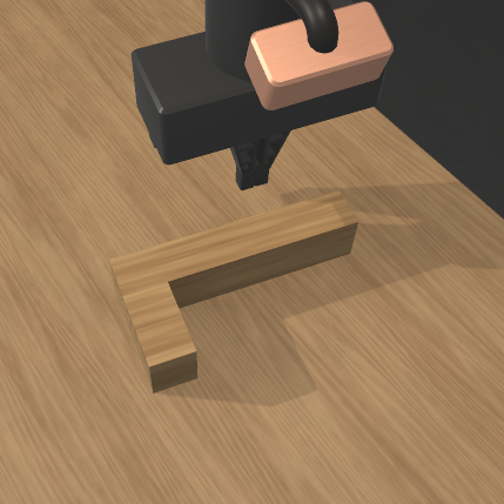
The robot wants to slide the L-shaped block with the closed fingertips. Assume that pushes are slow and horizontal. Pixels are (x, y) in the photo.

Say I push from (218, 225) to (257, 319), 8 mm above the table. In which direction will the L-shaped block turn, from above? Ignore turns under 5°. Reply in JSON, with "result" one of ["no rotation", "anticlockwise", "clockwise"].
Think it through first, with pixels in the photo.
In the photo, it goes mostly down.
The center of mass is at (217, 275). Projected to the push's height, it's at (217, 282).
The push's line passes right of the center of mass.
Pushing down, right of the center of mass, turns it clockwise.
Answer: {"result": "clockwise"}
